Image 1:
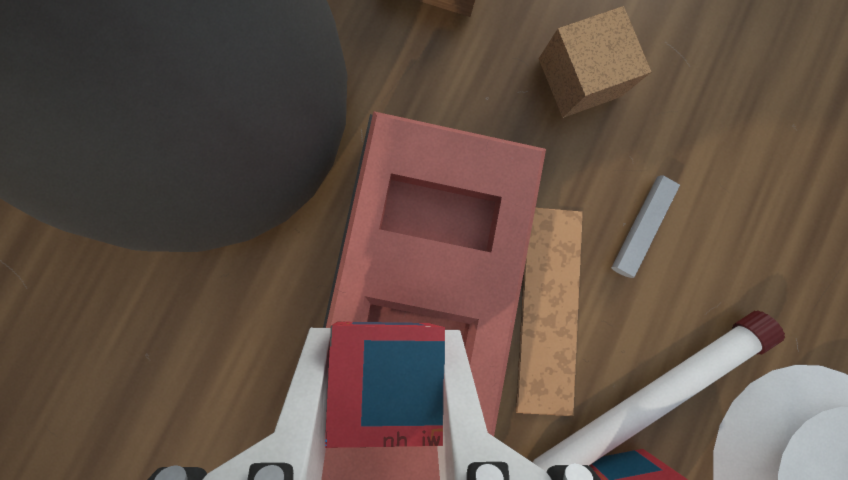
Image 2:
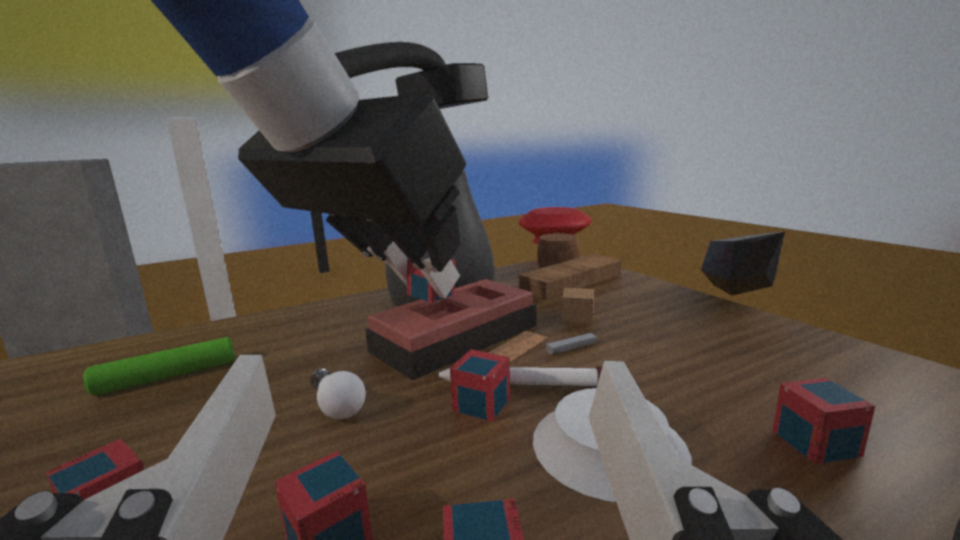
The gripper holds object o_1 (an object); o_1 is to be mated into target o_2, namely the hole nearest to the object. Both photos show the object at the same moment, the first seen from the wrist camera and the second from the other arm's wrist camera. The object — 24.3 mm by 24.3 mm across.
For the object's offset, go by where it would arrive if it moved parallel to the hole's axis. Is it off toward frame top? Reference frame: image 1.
Yes
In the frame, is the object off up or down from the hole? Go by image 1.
up
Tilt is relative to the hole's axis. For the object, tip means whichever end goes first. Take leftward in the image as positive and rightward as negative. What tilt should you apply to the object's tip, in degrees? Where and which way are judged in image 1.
-4°
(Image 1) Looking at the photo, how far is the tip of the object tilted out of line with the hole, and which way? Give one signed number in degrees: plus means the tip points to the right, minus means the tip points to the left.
-4°
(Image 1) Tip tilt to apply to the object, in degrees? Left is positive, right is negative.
-4°
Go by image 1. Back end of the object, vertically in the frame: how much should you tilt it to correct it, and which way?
3°, down
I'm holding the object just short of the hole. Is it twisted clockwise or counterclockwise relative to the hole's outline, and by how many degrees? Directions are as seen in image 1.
Counterclockwise, 10 degrees.
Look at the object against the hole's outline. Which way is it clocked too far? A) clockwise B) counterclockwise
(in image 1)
B
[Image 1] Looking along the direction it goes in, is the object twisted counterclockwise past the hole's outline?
Yes.
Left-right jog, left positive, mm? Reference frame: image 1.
-7.8 mm
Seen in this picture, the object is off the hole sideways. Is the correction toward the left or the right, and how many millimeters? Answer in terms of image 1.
Toward the right, 7.8 mm
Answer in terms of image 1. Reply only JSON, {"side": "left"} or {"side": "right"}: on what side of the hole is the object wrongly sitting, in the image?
{"side": "left"}
